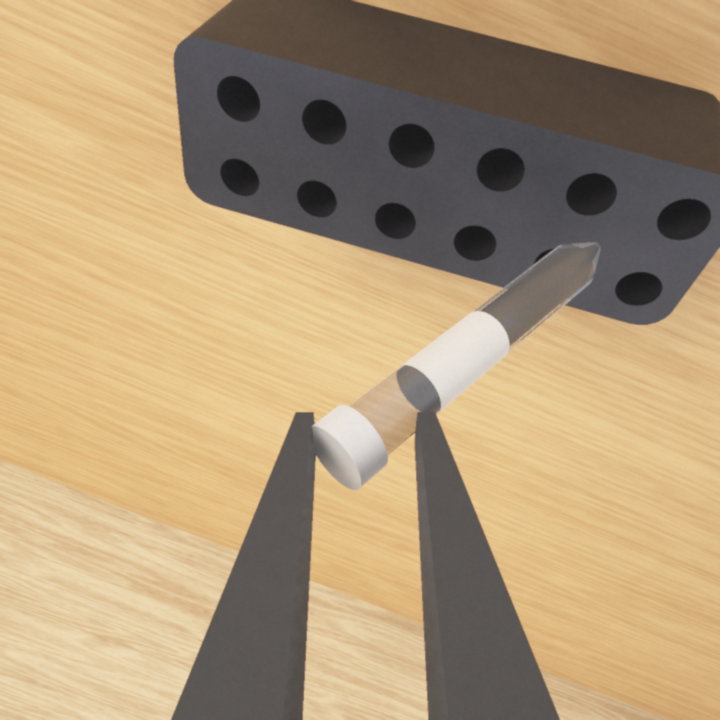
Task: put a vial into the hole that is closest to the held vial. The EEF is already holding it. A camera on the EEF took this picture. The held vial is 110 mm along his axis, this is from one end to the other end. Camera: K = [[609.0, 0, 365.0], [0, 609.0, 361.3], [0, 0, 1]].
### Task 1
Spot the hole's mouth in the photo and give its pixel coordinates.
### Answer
(591, 195)
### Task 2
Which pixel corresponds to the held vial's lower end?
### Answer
(595, 247)
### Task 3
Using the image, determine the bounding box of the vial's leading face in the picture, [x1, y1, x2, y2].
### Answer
[589, 242, 600, 253]
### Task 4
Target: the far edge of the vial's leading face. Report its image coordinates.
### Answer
(594, 252)
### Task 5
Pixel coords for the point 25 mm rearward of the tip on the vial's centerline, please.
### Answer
(549, 284)
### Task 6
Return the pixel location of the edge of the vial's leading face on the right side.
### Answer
(600, 248)
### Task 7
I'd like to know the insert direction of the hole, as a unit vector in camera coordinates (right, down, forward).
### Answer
[0.25, -0.71, 0.66]
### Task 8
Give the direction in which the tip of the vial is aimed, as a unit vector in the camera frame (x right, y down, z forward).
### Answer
[0.71, -0.52, 0.47]
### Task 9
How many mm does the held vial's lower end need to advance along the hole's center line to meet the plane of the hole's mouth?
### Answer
21.4 mm
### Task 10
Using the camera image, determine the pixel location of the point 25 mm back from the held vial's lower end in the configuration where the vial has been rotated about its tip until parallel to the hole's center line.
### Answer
(594, 299)
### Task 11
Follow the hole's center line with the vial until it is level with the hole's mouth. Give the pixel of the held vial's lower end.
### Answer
(595, 210)
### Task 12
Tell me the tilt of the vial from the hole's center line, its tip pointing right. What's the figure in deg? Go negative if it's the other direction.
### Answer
30
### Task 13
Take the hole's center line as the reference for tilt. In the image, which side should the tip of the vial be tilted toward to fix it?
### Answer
Left
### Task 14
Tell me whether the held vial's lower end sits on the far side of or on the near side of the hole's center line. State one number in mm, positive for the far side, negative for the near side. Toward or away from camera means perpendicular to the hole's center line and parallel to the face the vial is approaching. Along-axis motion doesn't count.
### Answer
5.8
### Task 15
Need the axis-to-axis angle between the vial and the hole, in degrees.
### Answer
31
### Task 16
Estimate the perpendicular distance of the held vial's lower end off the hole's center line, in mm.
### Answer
6.0
